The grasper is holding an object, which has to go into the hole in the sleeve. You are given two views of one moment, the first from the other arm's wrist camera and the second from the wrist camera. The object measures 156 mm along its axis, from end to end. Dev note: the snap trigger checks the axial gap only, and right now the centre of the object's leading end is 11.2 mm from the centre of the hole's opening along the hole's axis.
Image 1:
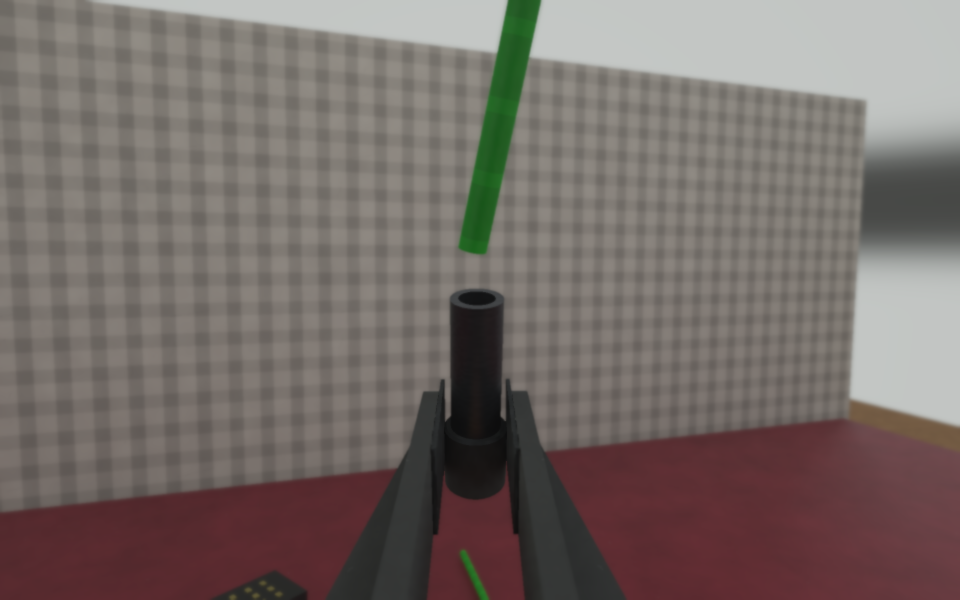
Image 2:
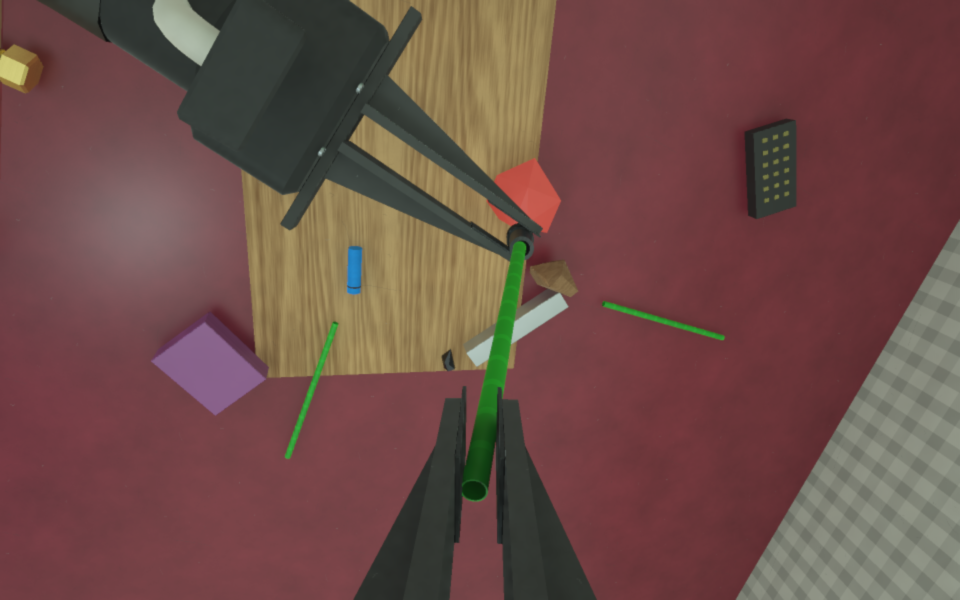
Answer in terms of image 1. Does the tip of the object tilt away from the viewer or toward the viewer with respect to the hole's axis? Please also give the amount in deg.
2° toward

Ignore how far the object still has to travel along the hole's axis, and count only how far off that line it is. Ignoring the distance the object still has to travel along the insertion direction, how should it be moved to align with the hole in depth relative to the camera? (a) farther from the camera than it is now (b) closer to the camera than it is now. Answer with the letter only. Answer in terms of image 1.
a

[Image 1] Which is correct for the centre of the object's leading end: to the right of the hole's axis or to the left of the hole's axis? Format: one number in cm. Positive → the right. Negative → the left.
-0.10
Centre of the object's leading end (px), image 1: [472, 249]
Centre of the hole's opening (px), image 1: [477, 298]
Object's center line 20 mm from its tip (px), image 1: [493, 147]
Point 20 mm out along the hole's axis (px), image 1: [477, 202]
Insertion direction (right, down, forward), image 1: [-0.01, 0.93, 0.38]
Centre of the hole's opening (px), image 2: [521, 248]
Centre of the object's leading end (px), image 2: [519, 247]
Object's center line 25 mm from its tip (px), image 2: [515, 266]
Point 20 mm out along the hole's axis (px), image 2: [523, 255]
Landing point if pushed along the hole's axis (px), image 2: [519, 244]
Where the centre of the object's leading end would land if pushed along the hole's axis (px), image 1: [472, 302]
